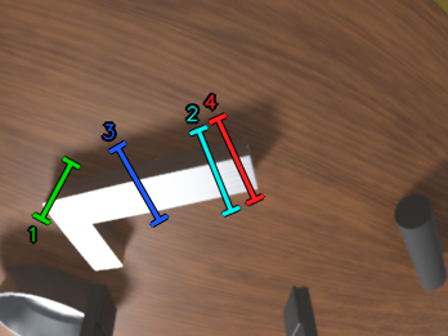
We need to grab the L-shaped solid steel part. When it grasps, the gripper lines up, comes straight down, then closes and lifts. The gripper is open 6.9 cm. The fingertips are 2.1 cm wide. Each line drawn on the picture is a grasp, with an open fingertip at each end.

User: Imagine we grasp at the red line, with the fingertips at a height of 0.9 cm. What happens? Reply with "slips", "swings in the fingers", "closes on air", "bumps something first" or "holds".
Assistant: swings in the fingers
